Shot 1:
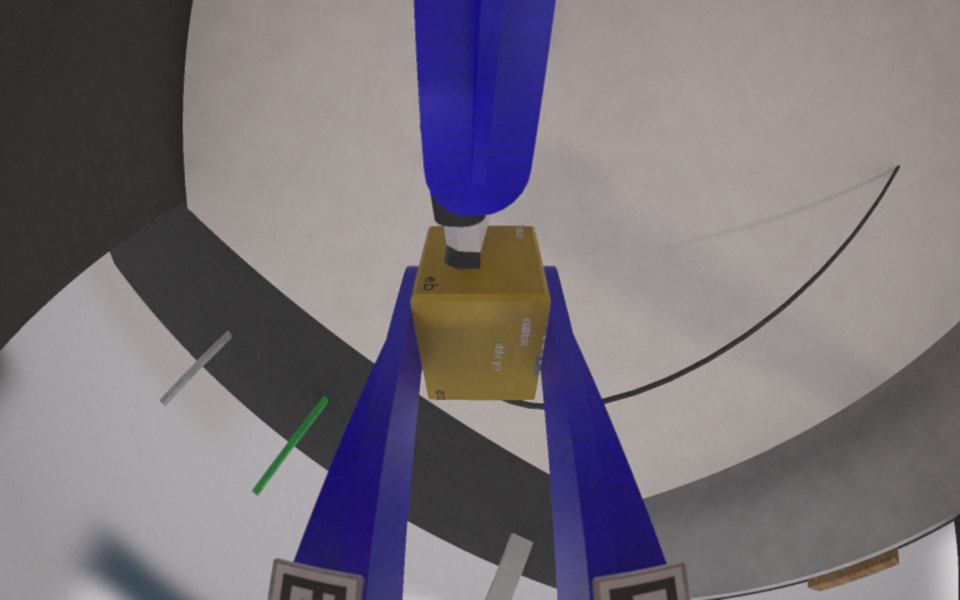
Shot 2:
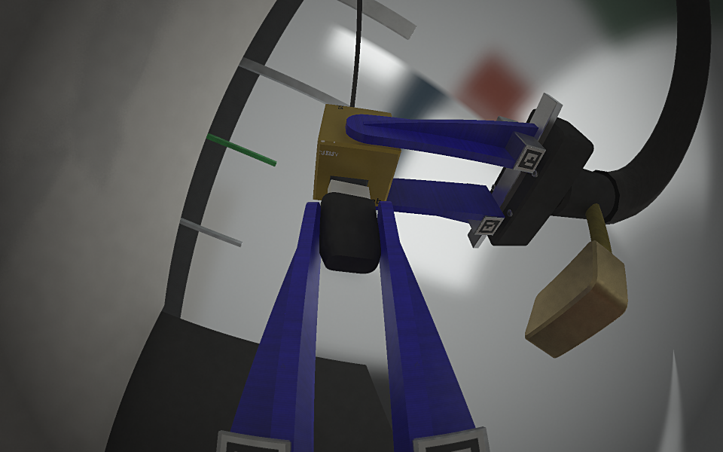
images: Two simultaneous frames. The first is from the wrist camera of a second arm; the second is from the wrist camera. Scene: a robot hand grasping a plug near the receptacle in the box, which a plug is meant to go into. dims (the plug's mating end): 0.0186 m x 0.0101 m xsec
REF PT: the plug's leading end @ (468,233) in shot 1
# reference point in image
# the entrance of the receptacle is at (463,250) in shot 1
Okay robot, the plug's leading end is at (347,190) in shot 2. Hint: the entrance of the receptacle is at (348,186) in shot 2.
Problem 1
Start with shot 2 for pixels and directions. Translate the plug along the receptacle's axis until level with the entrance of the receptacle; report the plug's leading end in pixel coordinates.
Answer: (347,183)

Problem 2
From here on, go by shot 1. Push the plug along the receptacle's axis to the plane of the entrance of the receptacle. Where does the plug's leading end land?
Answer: (469,249)

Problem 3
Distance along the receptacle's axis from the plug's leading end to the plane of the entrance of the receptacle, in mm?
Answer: 5.8 mm

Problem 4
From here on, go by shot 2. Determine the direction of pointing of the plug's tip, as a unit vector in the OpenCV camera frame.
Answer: [-0.09, -0.77, 0.64]

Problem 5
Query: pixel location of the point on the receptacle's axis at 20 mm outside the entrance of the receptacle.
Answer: (347,213)

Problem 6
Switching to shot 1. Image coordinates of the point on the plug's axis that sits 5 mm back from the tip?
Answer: (467,218)

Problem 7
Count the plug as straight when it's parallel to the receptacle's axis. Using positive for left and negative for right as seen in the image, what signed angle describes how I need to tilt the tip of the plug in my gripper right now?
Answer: 4°

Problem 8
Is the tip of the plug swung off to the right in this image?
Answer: Yes.

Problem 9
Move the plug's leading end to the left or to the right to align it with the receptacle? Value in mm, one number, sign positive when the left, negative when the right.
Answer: 1.8

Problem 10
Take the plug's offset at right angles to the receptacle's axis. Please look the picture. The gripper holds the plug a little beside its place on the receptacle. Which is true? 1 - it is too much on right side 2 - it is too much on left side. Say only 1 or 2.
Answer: 1

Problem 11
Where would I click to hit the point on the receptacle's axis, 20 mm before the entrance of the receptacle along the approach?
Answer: (460,189)

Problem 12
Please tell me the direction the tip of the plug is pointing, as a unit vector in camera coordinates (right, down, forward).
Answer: [0.06, 0.73, 0.68]

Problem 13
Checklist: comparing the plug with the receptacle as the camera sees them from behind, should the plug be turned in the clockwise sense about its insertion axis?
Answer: No

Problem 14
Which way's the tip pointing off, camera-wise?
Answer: Away from the camera.

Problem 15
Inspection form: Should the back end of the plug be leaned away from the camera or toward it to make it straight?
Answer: The back end should be leaned 3° away from the camera.

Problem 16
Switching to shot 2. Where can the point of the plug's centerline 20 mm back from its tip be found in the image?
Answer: (348,222)
